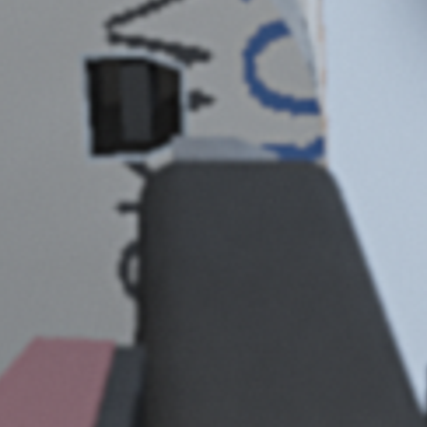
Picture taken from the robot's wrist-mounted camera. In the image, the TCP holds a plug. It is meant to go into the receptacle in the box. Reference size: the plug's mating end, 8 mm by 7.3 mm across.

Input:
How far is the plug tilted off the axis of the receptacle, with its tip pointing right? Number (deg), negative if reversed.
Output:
-5
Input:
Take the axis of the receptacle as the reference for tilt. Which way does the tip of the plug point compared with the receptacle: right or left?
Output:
Left
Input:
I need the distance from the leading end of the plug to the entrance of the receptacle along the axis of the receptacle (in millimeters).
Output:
15.7
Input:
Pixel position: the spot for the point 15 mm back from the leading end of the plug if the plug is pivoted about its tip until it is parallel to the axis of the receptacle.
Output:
(219, 293)
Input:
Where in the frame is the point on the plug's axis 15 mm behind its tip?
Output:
(241, 291)
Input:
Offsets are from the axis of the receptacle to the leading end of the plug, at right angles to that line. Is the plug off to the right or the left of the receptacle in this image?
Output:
The right
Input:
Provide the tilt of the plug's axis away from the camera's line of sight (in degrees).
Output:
23
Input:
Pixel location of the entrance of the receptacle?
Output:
(135, 105)
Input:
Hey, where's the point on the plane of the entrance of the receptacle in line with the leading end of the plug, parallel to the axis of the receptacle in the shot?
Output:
(226, 109)
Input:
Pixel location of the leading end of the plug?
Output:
(223, 190)
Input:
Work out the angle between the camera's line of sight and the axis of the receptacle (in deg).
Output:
21
